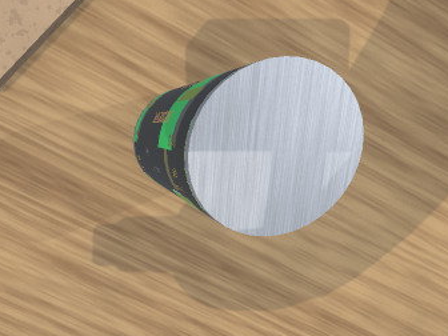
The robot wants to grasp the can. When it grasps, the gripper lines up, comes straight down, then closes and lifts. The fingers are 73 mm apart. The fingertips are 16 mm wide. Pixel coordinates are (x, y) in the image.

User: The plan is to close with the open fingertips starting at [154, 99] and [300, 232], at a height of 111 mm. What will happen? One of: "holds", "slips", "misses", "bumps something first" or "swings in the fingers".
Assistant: holds
